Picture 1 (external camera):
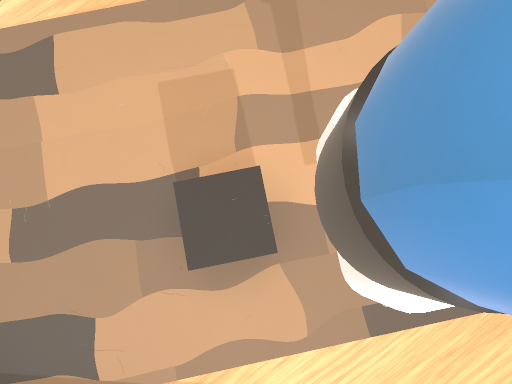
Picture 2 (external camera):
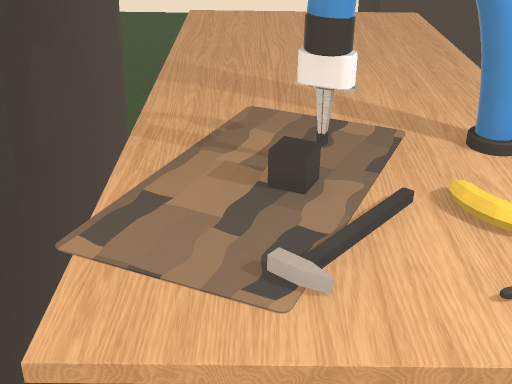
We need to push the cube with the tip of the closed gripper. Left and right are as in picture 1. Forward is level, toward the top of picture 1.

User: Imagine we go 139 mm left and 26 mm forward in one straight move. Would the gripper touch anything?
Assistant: Yes.
